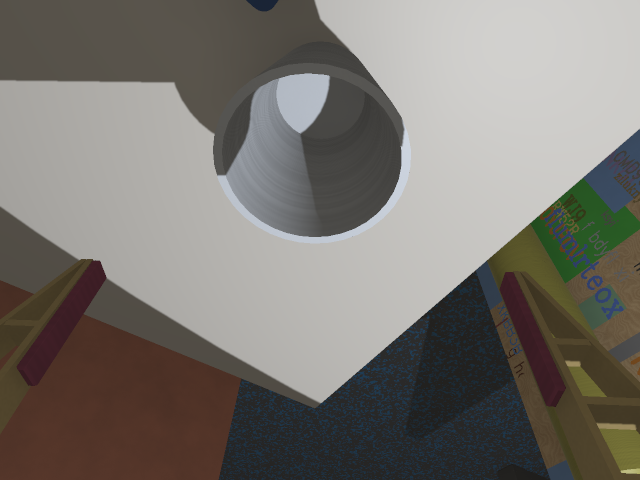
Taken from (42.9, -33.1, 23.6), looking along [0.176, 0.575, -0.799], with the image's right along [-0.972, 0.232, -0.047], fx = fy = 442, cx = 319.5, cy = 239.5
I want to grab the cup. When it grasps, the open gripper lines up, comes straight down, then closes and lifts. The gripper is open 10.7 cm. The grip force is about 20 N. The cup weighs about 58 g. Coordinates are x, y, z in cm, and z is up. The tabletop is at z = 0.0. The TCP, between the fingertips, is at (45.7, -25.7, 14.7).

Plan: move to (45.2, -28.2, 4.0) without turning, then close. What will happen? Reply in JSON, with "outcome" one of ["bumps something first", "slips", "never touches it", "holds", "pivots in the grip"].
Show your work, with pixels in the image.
Open fingertips: (192, 61) and (442, 63)
Their height above the table: 4.0 cm
Way in: clear.
The fingers overlap it by 4.1 cm from their tips.
They meet a corner or a slope.
That's too steep for friction to hold.
Answer: {"outcome": "slips"}

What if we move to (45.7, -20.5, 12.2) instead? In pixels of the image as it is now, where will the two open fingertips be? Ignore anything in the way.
(201, 326) and (482, 336)

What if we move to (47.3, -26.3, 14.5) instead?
(40, 255) and (434, 267)
